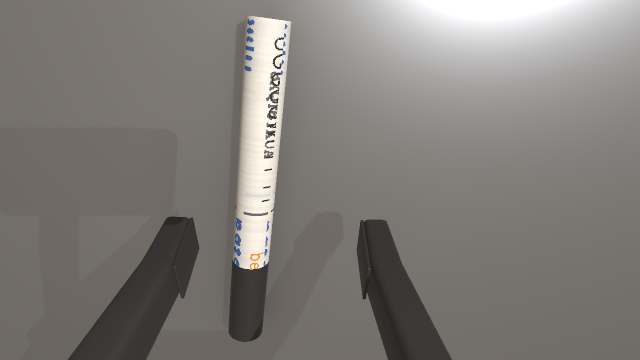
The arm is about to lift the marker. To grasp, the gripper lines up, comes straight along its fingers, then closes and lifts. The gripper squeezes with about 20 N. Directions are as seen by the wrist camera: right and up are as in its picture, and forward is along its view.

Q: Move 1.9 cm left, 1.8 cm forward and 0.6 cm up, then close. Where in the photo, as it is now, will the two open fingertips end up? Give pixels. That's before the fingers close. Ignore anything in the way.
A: (164, 212) and (309, 214)

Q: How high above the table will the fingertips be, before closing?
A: 0.8 cm

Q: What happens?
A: It's held firmly, and lifts cleanly.

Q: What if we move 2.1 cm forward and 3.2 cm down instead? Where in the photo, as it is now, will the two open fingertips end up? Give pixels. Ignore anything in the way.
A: (212, 300) and (353, 301)

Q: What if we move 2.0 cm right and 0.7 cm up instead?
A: (249, 214) and (410, 217)

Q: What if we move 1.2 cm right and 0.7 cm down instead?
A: (227, 252) and (388, 254)
